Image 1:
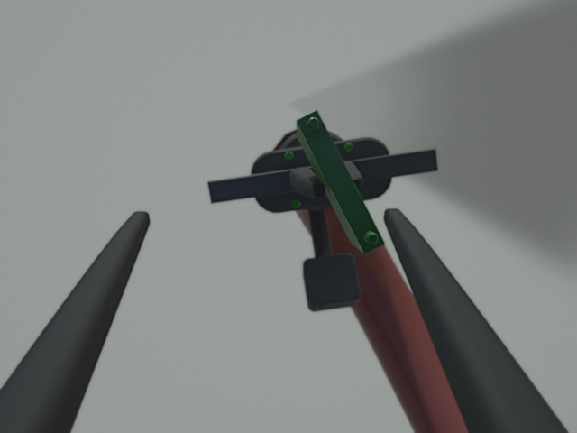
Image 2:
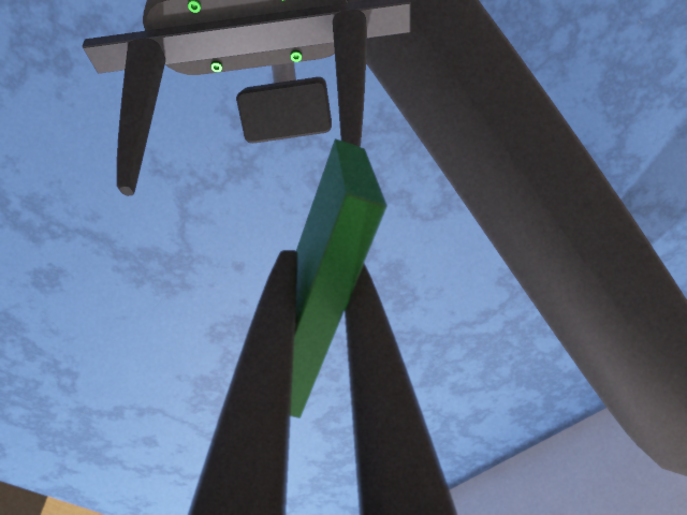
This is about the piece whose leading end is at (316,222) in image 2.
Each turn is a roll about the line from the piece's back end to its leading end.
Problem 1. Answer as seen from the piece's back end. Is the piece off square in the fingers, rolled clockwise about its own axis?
yes
